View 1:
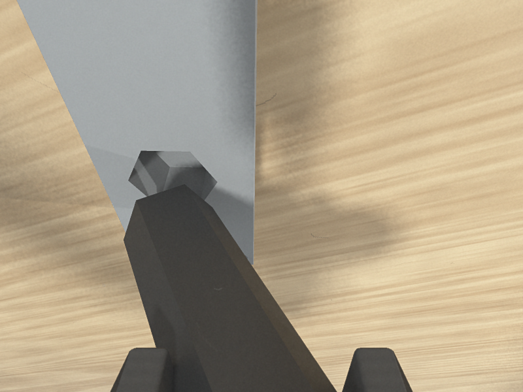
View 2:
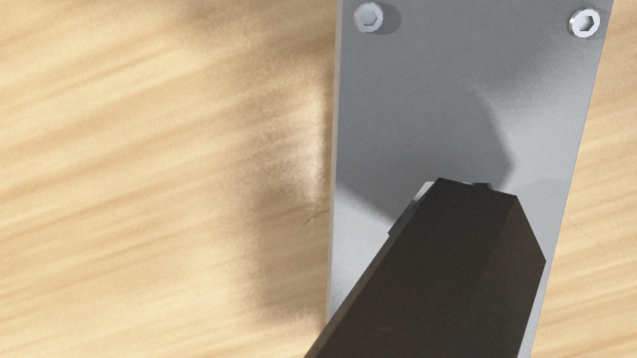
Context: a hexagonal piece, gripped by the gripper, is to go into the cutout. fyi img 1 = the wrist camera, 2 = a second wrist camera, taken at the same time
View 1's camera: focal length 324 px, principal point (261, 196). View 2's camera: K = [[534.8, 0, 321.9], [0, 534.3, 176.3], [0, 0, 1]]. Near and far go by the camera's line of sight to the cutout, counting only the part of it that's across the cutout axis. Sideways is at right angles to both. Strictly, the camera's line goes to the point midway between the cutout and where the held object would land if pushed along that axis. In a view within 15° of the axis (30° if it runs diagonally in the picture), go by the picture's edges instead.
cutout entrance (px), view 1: (172, 181)
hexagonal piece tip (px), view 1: (170, 222)
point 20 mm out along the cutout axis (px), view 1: (160, 227)
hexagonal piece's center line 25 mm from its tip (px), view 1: (195, 275)
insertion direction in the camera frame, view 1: [0.00, -0.73, 0.68]
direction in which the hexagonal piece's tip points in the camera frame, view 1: [-0.48, -0.54, 0.69]
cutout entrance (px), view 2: (453, 234)
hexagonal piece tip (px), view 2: (469, 239)
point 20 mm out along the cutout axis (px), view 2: (475, 284)
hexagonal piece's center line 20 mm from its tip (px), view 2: (437, 301)
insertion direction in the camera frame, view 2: [0.00, -0.41, 0.91]
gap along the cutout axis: 13 mm
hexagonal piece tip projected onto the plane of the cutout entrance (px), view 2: (454, 209)
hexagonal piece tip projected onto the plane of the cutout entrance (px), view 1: (177, 194)
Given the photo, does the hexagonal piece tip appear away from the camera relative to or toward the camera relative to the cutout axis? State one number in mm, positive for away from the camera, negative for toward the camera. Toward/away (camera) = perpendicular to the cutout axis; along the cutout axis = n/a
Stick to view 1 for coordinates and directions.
6
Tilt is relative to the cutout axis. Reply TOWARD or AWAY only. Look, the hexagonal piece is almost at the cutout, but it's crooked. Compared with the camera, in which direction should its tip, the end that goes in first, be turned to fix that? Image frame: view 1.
TOWARD
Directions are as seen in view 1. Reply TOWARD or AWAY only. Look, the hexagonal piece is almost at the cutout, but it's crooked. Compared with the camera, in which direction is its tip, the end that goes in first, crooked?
AWAY
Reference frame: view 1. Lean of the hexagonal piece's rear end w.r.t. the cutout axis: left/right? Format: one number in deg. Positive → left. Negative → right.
-24.0
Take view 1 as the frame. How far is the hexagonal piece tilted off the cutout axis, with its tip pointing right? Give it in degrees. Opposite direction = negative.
-24.0
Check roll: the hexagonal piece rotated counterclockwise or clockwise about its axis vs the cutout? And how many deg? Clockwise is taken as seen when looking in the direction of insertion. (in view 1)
1.4° counterclockwise
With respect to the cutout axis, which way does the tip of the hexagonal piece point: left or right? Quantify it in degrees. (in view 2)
29.5° right
